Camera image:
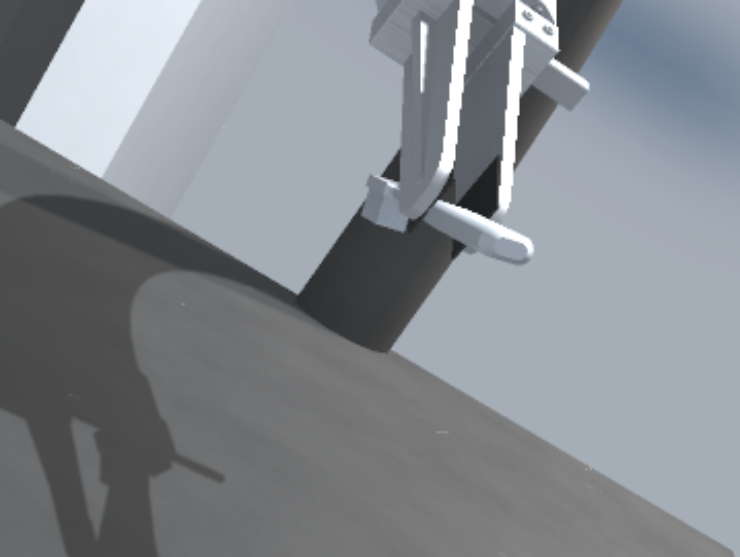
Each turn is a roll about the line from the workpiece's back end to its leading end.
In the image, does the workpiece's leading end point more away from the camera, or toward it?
toward
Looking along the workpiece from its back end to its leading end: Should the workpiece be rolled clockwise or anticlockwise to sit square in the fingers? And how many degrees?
14° anticlockwise
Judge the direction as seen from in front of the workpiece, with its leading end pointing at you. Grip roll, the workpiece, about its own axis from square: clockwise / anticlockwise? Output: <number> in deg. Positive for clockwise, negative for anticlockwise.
-14
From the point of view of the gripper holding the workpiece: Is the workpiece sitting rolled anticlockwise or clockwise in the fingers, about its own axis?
clockwise
